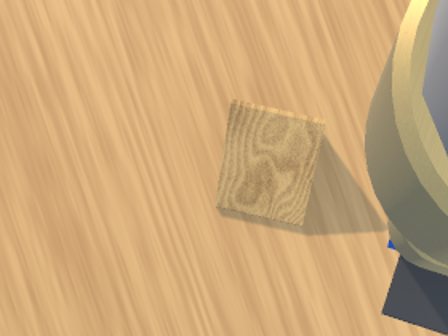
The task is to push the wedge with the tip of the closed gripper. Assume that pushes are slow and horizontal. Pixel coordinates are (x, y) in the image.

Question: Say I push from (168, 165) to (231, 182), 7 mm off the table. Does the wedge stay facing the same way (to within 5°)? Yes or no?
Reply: No
